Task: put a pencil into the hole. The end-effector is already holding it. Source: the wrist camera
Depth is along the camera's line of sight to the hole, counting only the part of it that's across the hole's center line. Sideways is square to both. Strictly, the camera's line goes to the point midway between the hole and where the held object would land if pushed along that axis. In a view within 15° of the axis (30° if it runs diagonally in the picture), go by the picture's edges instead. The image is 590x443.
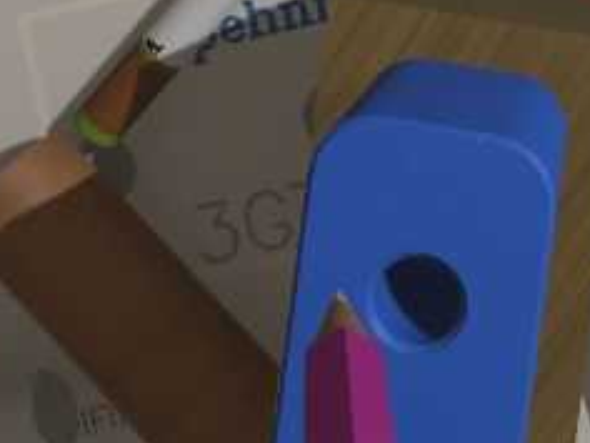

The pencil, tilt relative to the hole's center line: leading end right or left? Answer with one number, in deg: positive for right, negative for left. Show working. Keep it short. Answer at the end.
Leading end at [337, 294]
20 mm back along its center line: [344, 387]
If it were straight, that would be at [288, 381]
The difference has a component of 52.4 px right
At about 11.45 px/mm, that's 52.4 / 11.45 = 4.6 mm
Its rear end leans asin(4.6 / 20) = 13° that way, so its leading end points left
Final answer: -13
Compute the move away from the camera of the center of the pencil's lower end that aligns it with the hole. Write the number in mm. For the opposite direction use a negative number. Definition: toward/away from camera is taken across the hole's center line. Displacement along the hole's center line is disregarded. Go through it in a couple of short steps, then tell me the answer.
Leading end at [337, 294], hole at [416, 303]
Gap along the axis ≈ 34.1 mm
Pushed straight in, it lands at [394, 195]
Its miss has a component of 86.5 px toward the camera
Scale that way ≈ 7.61 px/mm
Offset = 86.5 / 7.61 = 11.4 mm
Final answer: 11.4
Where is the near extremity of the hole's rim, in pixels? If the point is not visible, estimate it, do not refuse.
[435, 264]
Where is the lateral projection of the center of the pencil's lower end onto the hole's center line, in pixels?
[365, 431]
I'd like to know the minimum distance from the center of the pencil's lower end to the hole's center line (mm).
14.2 mm
